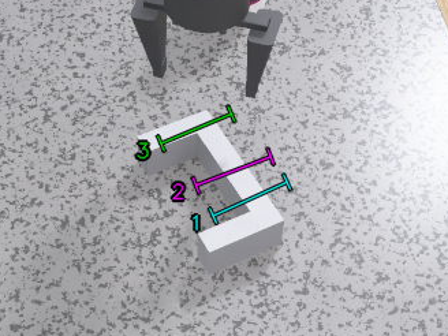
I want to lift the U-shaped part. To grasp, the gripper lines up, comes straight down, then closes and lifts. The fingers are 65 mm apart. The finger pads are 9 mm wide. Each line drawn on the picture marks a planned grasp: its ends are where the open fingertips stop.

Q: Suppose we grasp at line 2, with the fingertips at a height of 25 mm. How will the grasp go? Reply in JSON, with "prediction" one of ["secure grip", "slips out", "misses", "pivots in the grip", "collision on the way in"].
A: {"prediction": "secure grip"}
